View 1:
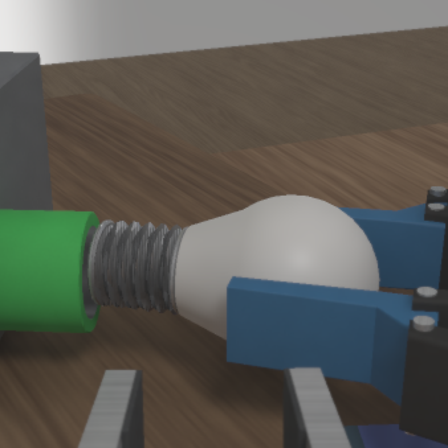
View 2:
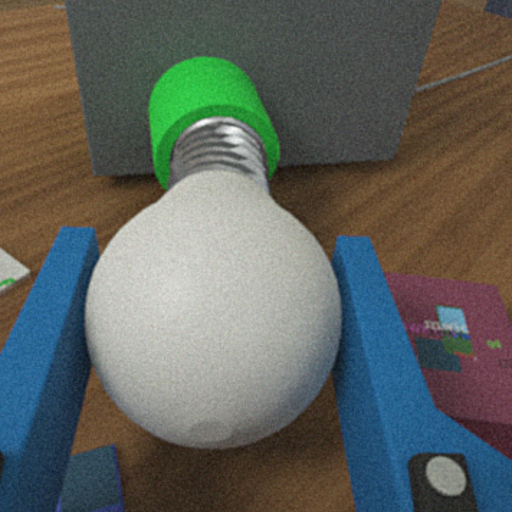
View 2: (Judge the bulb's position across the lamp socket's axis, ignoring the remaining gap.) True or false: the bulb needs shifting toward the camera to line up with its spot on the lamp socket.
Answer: False

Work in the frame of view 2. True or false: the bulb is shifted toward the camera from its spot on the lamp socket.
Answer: True

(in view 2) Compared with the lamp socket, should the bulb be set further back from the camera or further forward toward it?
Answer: Further back

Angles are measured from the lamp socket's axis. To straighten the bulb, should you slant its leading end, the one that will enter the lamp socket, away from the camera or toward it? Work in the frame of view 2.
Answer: toward

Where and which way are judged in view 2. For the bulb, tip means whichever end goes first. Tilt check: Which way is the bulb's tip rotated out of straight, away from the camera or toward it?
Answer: The tip is rotated 3° away from the camera.

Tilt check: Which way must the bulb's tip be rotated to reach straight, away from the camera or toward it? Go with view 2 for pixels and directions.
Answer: The tip must be rotated 3° toward the camera.

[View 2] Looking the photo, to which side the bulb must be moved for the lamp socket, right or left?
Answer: Left

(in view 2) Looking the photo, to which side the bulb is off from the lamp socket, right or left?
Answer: Right

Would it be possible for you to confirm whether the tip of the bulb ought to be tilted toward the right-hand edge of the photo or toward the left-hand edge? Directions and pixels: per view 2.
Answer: It ought to be tilted toward the left-hand edge.
